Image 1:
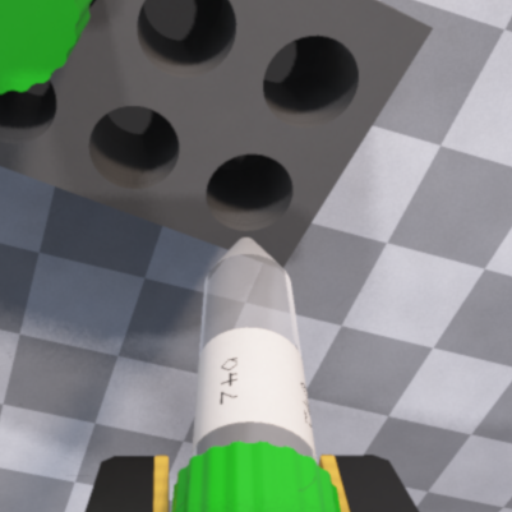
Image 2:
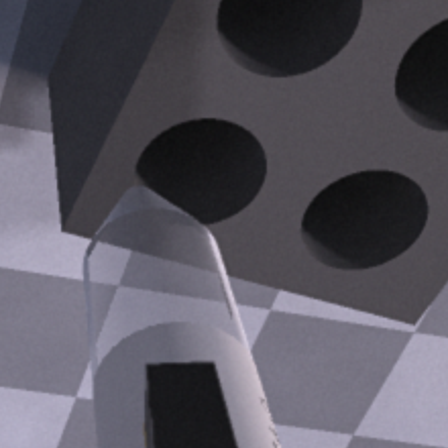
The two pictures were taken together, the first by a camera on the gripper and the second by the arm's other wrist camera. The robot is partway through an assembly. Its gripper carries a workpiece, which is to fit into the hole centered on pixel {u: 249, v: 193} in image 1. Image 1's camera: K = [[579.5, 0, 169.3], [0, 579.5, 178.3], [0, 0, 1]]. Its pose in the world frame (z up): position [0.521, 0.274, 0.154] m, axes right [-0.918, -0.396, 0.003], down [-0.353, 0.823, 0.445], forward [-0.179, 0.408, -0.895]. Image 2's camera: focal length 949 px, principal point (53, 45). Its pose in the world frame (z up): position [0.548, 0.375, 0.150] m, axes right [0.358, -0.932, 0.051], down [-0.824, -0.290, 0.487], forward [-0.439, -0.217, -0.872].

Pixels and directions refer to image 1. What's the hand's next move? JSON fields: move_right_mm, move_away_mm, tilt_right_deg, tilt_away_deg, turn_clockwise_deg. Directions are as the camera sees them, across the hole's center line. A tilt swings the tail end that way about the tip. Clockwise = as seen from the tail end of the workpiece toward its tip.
{"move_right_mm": 3.4, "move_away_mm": -9.1, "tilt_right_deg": 6, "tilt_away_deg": 0, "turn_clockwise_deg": 0}
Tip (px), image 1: (245, 245)
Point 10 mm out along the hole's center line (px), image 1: (255, 216)
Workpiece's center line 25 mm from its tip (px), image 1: (248, 325)
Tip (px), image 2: (138, 199)
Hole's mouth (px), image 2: (200, 174)
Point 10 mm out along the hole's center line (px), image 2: (214, 219)
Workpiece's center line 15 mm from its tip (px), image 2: (151, 266)
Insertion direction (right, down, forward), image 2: [-0.05, -0.49, 0.87]
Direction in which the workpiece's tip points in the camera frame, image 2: [-0.03, -0.40, 0.92]
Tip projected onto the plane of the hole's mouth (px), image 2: (132, 173)
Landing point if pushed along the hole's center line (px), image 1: (242, 231)
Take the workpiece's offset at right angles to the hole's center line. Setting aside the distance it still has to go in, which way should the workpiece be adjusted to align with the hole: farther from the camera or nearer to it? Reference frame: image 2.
Farther
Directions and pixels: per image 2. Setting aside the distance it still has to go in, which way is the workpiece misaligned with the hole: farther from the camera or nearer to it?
Nearer
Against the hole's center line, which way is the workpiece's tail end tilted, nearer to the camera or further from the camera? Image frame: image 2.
Nearer
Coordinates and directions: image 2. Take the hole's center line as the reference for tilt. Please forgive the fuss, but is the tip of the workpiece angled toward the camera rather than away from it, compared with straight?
No
